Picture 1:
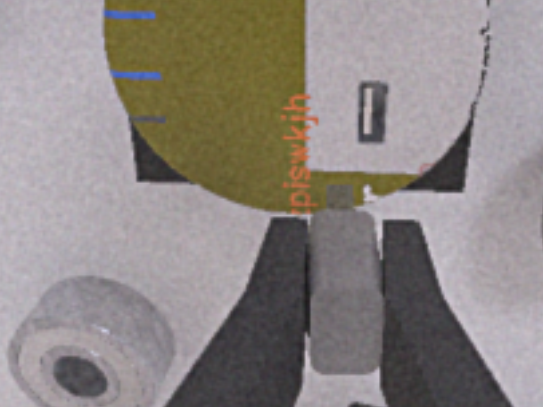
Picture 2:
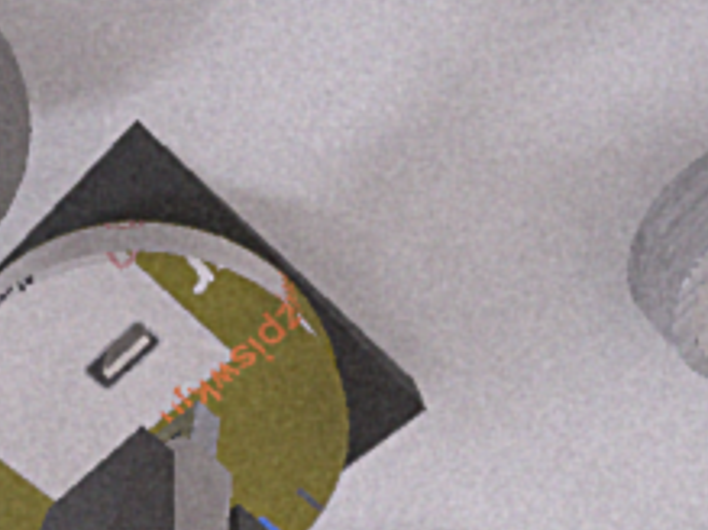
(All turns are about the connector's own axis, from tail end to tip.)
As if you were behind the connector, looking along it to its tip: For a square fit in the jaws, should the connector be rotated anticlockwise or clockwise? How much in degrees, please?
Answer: 0°

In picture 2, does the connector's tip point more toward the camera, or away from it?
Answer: Away
